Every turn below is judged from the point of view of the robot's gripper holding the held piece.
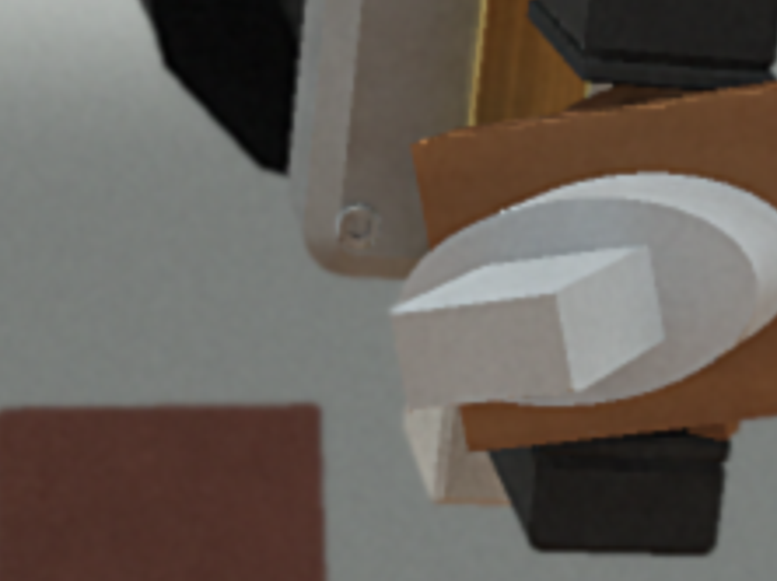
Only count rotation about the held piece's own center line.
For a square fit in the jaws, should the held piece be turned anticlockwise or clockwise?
Anticlockwise
